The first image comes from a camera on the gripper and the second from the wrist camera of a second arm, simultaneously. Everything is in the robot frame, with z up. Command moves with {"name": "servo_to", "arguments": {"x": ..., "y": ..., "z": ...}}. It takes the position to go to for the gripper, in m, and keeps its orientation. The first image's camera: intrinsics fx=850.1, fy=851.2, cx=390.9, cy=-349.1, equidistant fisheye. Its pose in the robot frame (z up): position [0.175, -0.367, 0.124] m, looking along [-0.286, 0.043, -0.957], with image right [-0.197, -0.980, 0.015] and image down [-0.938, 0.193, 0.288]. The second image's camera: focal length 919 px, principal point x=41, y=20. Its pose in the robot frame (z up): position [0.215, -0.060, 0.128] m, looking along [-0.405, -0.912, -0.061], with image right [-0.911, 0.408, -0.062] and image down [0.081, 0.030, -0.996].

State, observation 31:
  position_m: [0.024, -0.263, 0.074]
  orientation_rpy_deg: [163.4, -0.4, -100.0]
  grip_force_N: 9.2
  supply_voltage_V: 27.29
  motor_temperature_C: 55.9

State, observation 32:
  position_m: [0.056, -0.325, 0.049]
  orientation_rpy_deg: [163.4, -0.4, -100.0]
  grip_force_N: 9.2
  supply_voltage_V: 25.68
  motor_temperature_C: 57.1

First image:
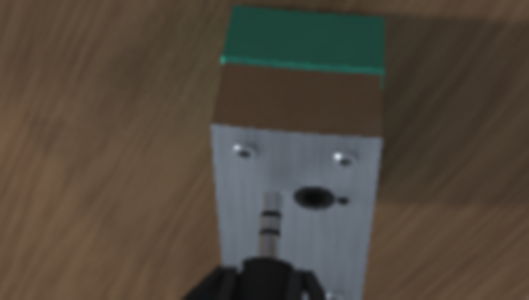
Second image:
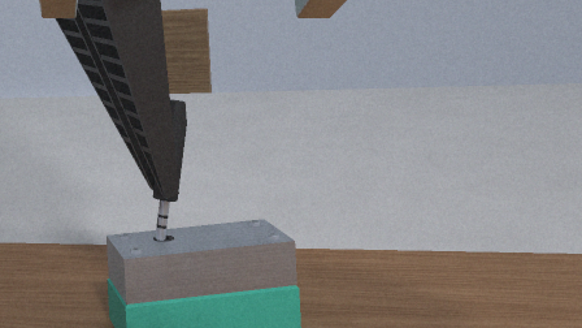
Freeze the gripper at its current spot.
{"name": "servo_to", "arguments": {"x": 0.056, "y": -0.325, "z": 0.049}}
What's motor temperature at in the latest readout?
57.1 C
